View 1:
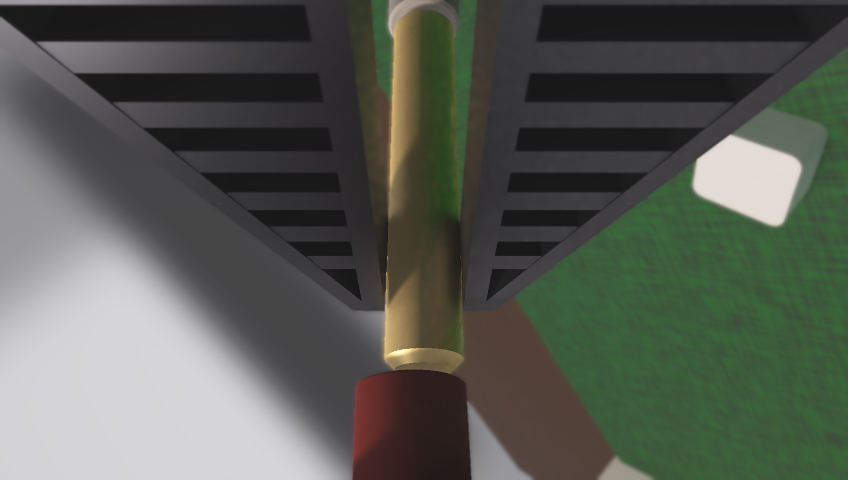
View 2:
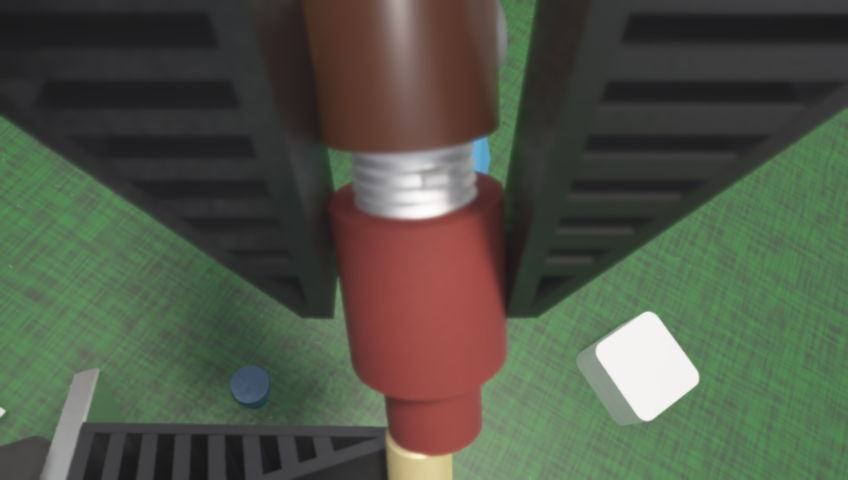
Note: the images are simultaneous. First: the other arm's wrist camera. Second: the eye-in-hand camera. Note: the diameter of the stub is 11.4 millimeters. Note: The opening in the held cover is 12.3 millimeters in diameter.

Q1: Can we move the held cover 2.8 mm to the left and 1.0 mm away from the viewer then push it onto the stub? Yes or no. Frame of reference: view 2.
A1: No. Swing the held cover's rear end 3° to the right, pivoting on its leading end. Then make that move, and push it straight on.
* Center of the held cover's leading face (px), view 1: (411, 386)
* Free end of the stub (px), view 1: (424, 370)
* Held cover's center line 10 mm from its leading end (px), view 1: (411, 459)
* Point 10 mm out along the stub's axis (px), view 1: (424, 444)
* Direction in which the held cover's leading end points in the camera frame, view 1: [-0.02, -0.87, 0.50]
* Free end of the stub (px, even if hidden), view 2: (418, 426)
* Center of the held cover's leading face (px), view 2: (435, 422)
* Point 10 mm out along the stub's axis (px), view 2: (417, 378)
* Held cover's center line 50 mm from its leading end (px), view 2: (409, 129)
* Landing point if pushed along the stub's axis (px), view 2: (435, 430)
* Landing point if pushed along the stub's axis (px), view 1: (411, 374)
